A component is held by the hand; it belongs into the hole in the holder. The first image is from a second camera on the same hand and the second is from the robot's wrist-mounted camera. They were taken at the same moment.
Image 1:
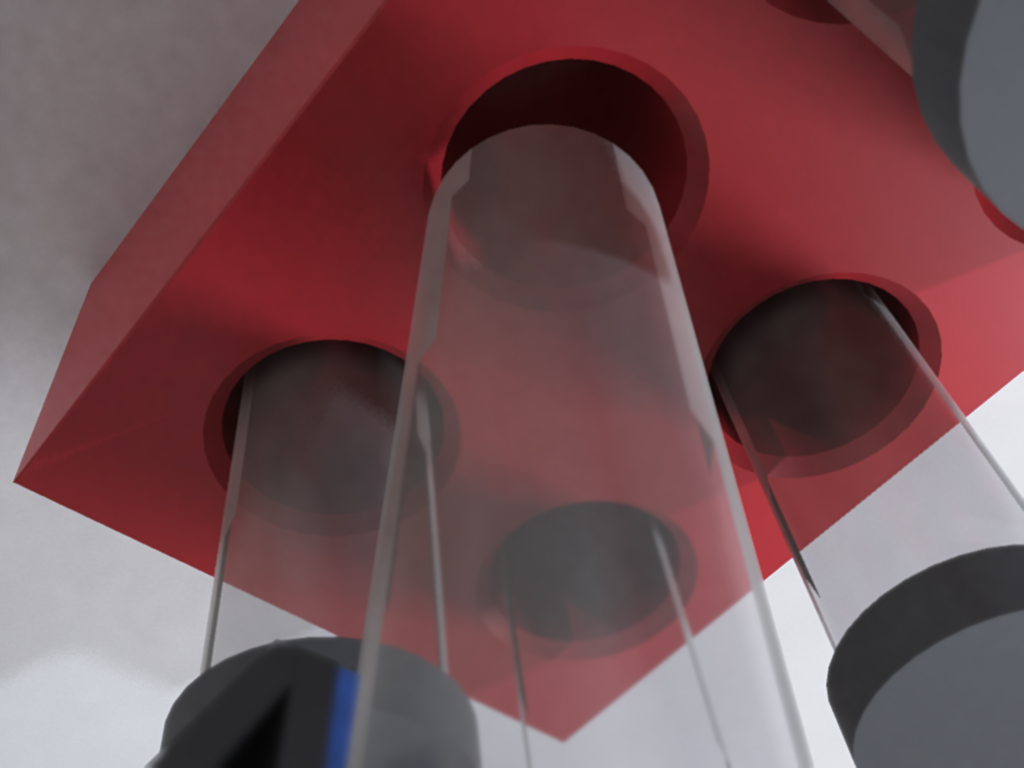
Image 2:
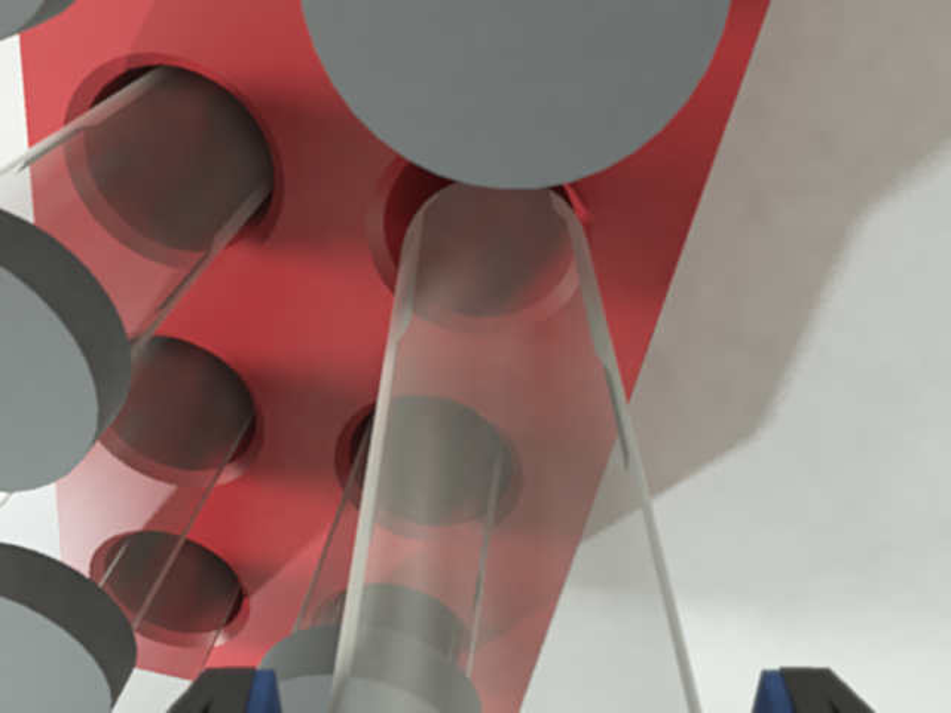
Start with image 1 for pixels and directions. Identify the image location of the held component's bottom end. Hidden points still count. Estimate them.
[544, 234]
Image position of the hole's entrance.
[567, 188]
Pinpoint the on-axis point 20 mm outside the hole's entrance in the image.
[598, 280]
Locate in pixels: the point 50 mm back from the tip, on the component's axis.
[563, 566]
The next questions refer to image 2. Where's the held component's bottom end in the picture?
[494, 259]
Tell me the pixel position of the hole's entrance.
[477, 238]
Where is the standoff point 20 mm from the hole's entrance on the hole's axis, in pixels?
[457, 308]
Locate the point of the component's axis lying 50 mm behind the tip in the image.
[506, 533]
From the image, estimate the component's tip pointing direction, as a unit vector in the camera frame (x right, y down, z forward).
[0.00, -0.53, 0.85]
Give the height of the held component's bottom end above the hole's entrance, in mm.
10.2 mm
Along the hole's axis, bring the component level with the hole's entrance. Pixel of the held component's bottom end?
[502, 226]
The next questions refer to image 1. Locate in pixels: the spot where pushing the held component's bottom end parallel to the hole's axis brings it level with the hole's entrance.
[532, 189]
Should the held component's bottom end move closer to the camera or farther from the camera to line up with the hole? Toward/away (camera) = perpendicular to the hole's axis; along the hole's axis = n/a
Farther
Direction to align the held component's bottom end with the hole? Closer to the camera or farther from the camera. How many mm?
Farther, 1.2 mm
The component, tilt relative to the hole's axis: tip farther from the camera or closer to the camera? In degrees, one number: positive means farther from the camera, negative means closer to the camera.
5
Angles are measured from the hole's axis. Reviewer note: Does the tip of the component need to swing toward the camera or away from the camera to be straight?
The tip needs to swing 5° toward the camera.
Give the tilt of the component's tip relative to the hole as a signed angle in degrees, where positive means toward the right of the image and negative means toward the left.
+5°
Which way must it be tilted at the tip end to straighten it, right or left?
left
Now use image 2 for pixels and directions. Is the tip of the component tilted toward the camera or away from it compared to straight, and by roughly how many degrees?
Away from the camera, 2°
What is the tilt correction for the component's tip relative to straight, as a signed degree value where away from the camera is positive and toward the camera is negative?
-2°
